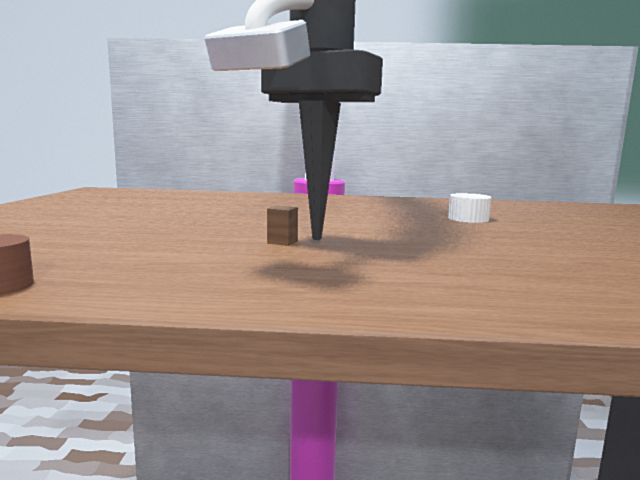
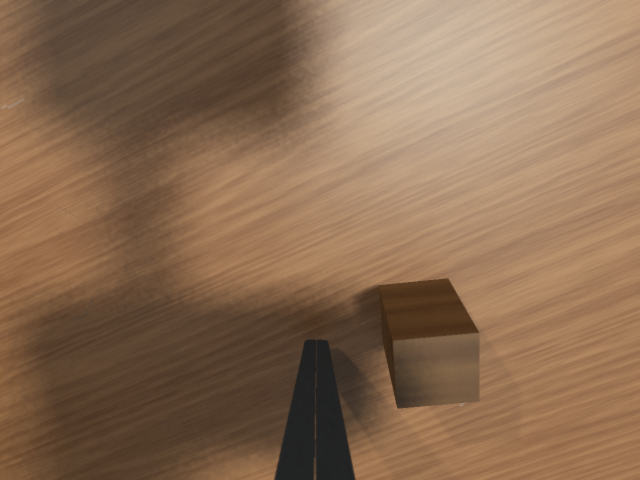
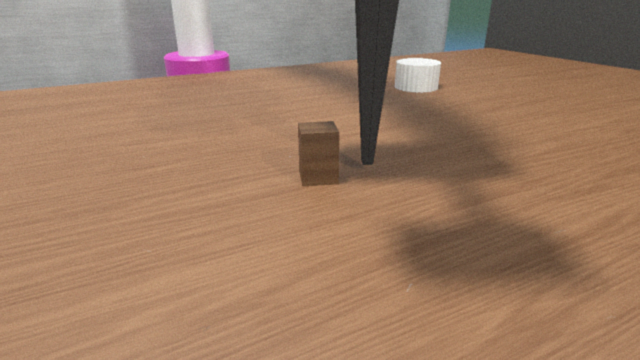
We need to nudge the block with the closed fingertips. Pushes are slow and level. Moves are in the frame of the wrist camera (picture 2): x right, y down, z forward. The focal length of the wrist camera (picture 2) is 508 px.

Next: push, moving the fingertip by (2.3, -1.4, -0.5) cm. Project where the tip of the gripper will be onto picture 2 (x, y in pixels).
(393, 303)

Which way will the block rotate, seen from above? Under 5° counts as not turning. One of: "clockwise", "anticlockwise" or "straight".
clockwise
